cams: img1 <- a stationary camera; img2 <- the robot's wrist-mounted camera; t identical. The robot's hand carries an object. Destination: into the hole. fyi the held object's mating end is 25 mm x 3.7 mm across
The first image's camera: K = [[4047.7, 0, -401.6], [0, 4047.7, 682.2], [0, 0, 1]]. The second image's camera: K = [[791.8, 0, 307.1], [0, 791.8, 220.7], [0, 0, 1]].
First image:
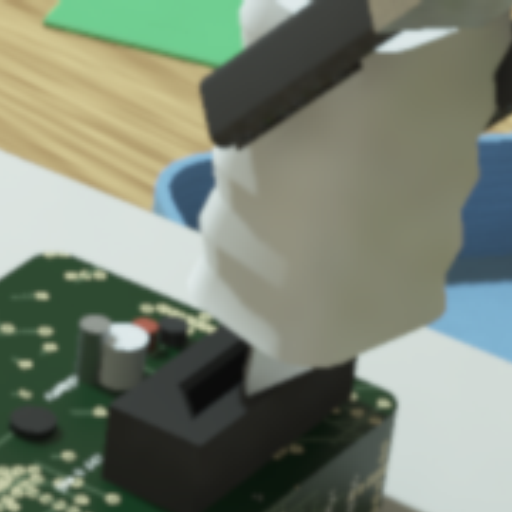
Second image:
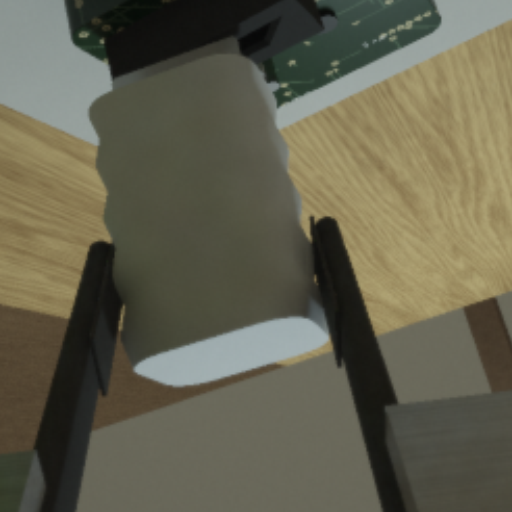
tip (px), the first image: [302, 361]
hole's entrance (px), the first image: [238, 363]
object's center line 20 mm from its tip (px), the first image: [330, 235]
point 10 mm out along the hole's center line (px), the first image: [246, 299]
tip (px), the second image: [176, 62]
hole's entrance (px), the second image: [219, 60]
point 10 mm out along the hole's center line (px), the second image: [231, 105]
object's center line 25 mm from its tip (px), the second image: [200, 179]
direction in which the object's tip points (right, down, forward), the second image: [-0.23, -0.89, 0.39]
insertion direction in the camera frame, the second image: [-0.26, -0.91, 0.34]
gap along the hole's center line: 0 mm
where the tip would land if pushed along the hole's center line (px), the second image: [176, 60]
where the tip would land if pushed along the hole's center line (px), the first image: [302, 364]

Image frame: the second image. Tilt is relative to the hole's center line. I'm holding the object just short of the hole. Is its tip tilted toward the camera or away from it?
Away from the camera.

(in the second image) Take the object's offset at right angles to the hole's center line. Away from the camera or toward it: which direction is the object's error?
Toward the camera.

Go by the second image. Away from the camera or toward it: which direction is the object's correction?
Away from the camera.

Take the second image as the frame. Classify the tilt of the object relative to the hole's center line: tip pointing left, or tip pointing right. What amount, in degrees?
1.7° right

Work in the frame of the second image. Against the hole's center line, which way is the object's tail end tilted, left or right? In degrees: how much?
1.7° left

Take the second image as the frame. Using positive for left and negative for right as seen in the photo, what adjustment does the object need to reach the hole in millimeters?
-8 mm

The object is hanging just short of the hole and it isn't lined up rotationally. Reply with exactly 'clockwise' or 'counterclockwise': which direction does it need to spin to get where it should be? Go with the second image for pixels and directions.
counterclockwise

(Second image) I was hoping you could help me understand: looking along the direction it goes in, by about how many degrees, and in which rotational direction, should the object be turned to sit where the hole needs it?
12.5° counterclockwise

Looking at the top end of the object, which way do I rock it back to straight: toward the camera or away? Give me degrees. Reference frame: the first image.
Away from the camera, 1.9°

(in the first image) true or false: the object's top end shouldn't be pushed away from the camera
false
